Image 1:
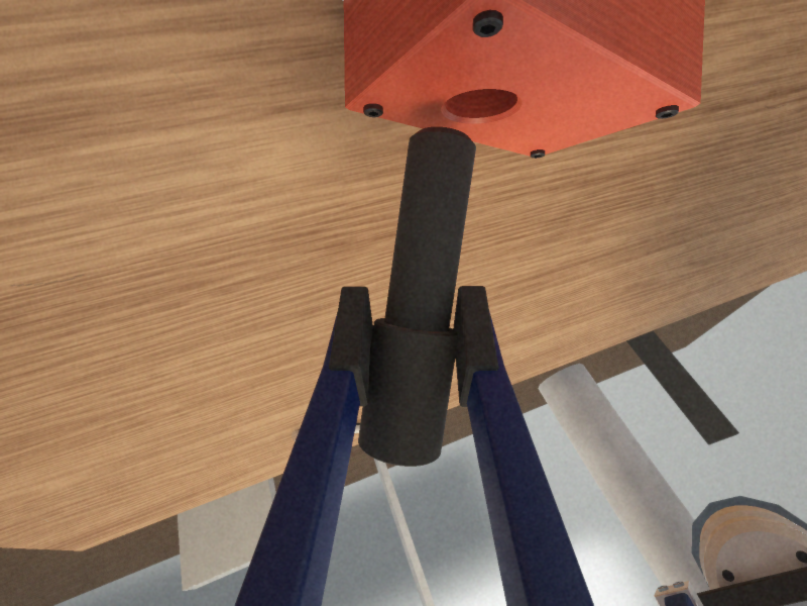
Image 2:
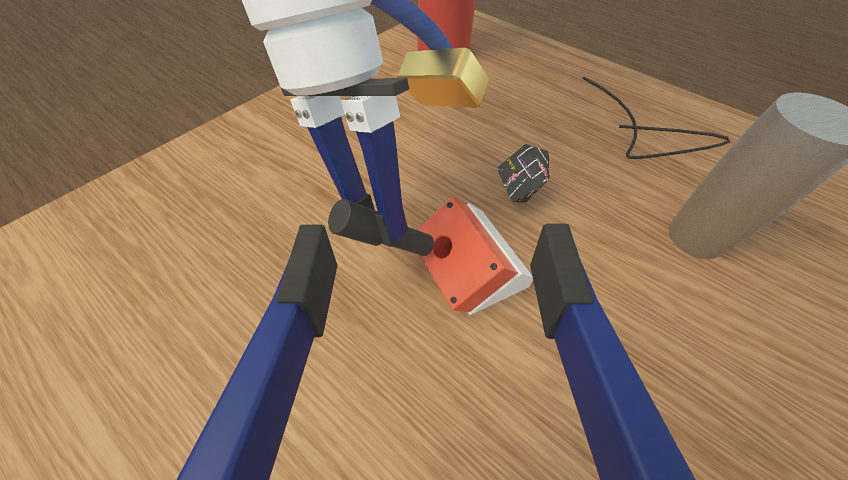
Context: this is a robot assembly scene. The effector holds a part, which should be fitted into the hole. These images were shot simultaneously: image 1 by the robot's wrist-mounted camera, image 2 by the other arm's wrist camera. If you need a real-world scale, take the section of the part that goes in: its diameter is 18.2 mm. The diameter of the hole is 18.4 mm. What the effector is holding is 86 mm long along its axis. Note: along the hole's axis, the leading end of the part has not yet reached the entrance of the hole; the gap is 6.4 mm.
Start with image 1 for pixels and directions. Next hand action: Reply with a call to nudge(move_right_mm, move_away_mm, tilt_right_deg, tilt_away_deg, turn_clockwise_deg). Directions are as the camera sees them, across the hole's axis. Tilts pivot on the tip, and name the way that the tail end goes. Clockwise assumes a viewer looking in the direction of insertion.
nudge(9.7, -1.4, 8, 1, 0)
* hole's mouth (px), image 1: [480, 108]
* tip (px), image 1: [443, 137]
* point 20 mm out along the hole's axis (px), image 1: [480, 186]
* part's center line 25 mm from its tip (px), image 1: [430, 230]
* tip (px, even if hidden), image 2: [427, 245]
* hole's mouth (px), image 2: [441, 246]
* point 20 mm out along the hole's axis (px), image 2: [427, 241]
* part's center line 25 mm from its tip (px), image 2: [405, 238]
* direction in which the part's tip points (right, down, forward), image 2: [0.67, 0.23, 0.71]
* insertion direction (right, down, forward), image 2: [0.56, 0.21, 0.80]
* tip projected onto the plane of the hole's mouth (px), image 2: [431, 247]
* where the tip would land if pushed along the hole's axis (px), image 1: [443, 112]
